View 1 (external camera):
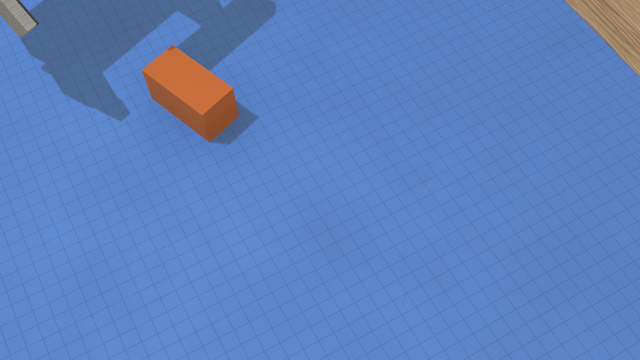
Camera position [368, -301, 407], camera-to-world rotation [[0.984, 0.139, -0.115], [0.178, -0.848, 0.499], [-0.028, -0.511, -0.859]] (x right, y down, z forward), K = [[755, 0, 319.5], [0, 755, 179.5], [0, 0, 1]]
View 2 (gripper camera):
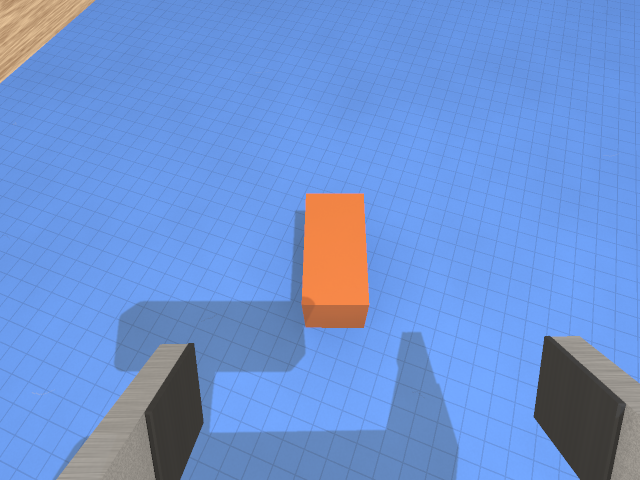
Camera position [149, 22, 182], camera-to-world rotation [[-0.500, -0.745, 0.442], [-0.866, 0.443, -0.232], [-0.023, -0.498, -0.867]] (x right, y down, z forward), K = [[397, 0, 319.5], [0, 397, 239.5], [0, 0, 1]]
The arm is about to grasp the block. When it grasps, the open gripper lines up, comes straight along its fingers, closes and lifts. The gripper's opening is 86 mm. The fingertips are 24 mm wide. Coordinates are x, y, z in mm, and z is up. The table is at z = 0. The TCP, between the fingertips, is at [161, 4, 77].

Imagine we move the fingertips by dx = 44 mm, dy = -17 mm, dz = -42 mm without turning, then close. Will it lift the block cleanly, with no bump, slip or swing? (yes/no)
yes

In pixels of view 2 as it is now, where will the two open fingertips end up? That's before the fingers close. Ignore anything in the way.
[227, 282] and [439, 277]

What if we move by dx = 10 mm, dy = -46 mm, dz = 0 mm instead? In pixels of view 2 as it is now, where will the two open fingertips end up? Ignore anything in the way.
[333, 271] and [630, 264]
